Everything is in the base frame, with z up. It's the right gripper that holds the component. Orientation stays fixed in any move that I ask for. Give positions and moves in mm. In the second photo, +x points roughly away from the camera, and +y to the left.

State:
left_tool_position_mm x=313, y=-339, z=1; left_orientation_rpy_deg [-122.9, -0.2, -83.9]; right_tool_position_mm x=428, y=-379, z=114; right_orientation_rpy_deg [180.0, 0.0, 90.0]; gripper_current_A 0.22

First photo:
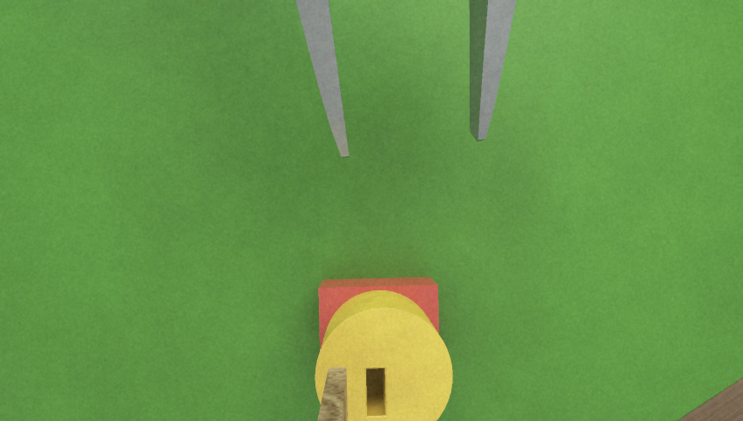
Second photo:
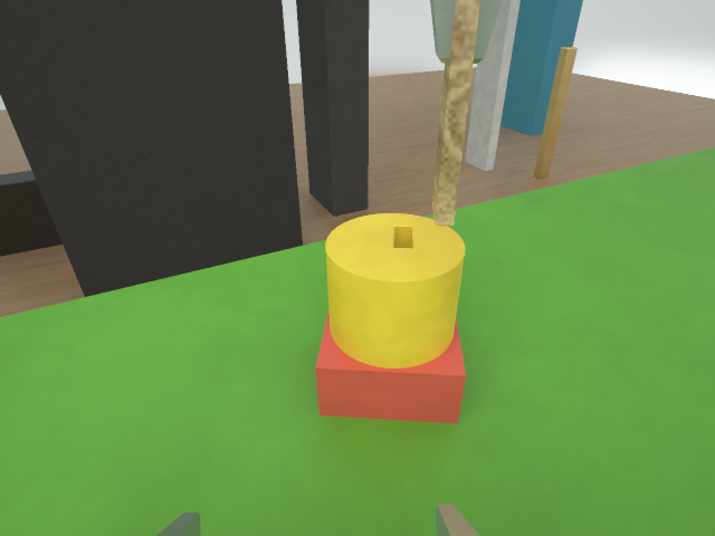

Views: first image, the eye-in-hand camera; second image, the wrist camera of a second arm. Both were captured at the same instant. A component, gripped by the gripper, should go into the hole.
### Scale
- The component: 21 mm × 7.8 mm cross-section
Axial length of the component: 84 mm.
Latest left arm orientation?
[-122.9, -0.2, -83.9]
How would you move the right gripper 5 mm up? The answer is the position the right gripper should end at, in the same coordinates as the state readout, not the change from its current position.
x=428, y=-379, z=119
